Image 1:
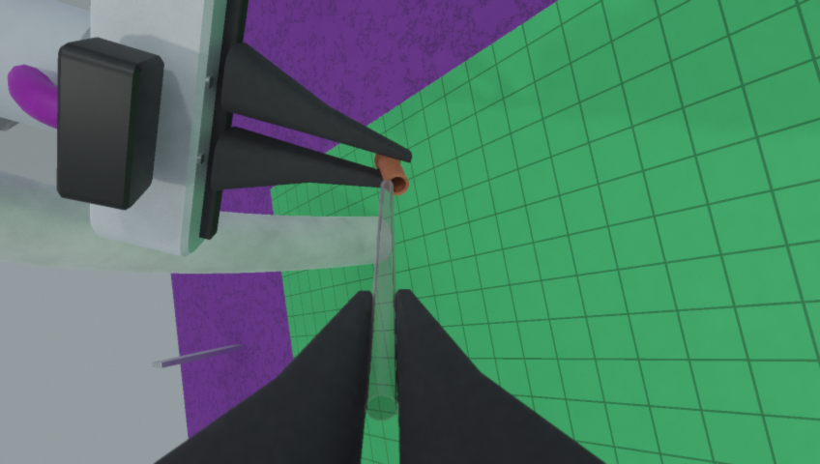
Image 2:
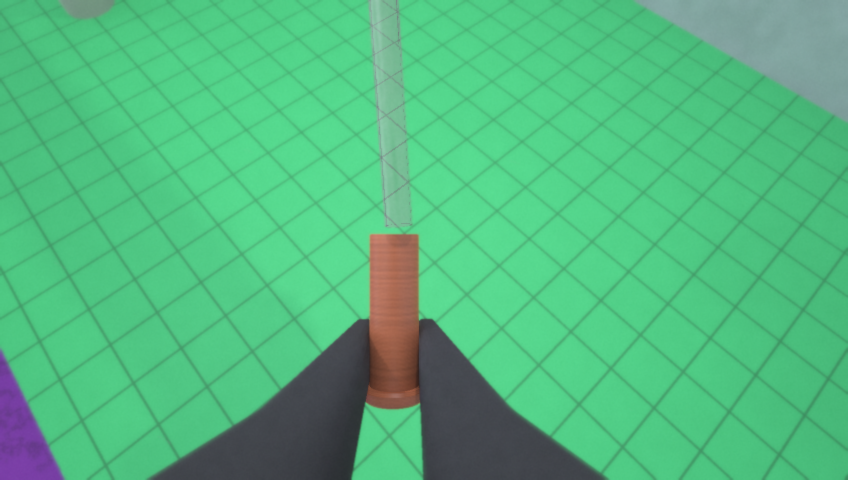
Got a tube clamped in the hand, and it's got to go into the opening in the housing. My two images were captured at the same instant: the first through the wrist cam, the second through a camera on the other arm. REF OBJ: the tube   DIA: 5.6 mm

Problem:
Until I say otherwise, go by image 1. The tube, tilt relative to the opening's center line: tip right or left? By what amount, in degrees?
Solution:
5° right
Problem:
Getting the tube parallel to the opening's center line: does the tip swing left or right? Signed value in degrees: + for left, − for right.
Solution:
5
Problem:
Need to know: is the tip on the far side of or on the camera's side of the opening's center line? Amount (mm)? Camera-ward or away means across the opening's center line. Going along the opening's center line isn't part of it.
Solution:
2 mm to the camera's side
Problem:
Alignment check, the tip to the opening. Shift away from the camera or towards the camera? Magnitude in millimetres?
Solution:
2 mm away
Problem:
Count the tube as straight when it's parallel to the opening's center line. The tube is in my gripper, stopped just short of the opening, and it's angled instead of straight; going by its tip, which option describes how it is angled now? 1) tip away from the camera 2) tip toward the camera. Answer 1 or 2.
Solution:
1
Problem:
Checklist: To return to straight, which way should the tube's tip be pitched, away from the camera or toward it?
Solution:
The tip should be pitched 8° toward the camera.
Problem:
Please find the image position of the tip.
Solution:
(387, 186)
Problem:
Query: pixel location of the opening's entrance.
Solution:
(397, 184)
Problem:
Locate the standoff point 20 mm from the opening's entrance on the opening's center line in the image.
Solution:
(405, 203)
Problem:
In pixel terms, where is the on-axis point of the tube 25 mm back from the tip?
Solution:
(386, 204)
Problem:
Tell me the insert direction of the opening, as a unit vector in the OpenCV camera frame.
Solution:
[-0.18, -0.47, 0.87]
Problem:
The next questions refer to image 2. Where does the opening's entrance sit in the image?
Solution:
(394, 234)
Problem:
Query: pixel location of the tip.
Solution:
(398, 225)
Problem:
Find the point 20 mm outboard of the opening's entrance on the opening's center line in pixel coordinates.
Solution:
(394, 138)
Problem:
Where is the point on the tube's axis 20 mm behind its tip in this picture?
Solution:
(391, 121)
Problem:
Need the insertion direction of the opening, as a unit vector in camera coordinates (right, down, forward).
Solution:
[0.00, 1.00, -0.01]
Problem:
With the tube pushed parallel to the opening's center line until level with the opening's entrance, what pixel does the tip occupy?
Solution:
(398, 234)
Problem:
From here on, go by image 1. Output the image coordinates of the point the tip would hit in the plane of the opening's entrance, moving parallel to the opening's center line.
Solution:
(386, 184)
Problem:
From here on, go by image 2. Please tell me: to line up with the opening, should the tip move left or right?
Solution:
left
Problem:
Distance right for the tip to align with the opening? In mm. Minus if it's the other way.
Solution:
-1
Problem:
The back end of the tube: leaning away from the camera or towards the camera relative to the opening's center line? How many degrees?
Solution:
9° towards
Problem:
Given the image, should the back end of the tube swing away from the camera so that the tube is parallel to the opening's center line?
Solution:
yes
